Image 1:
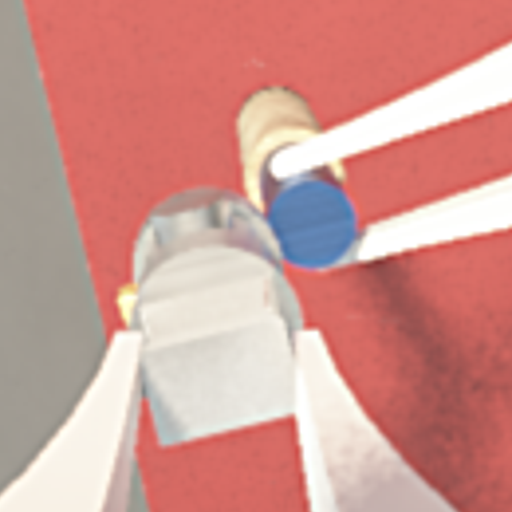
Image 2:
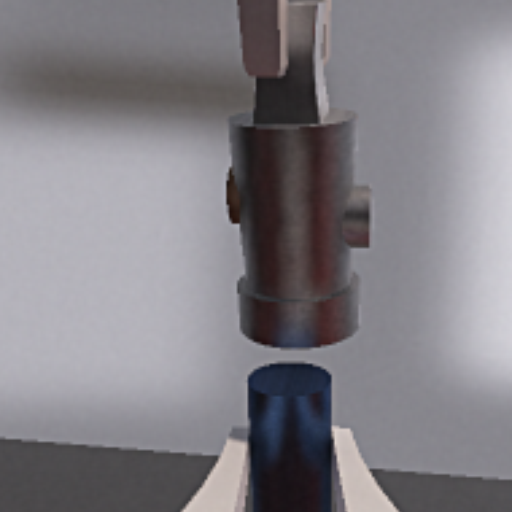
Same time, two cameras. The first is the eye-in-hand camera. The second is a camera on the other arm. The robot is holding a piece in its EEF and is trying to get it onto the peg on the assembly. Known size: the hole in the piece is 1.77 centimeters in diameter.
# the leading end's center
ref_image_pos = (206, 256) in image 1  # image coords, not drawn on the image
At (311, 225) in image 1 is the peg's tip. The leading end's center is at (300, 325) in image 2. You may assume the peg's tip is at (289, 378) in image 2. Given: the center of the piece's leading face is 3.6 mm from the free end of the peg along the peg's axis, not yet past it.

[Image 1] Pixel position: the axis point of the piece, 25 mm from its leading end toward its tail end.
(211, 295)
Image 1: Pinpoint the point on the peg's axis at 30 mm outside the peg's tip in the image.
(326, 265)
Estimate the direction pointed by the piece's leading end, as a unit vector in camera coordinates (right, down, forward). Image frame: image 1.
[-0.01, -0.17, 0.98]
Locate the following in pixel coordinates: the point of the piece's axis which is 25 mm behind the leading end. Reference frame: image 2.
(295, 211)
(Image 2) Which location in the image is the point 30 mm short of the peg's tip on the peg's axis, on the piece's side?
(286, 227)
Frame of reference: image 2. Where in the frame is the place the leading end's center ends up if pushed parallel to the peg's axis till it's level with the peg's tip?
(300, 340)
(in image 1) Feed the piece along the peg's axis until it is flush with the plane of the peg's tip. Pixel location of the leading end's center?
(206, 252)
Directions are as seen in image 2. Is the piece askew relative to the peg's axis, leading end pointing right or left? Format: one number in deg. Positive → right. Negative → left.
1
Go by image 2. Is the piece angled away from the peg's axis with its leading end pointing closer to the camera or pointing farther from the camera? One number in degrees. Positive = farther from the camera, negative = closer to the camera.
2
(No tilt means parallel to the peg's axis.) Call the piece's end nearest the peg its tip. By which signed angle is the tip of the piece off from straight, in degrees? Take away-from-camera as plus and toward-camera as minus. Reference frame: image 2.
+2°
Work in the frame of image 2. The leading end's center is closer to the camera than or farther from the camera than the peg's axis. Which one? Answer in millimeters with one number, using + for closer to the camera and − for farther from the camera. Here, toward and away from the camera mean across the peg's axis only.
-19.6
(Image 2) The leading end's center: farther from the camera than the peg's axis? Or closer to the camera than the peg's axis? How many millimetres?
19.6 mm farther
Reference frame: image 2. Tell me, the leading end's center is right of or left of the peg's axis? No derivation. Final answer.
right
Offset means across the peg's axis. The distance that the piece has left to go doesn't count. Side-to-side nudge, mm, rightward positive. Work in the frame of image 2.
-2.4 mm
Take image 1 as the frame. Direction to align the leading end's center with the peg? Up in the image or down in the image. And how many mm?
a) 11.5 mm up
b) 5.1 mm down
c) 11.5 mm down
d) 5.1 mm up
d
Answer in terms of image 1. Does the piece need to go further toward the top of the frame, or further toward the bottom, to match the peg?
Further toward the top
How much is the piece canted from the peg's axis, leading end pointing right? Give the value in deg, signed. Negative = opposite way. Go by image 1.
-2
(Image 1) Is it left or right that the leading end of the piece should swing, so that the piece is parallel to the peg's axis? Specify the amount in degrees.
2° right
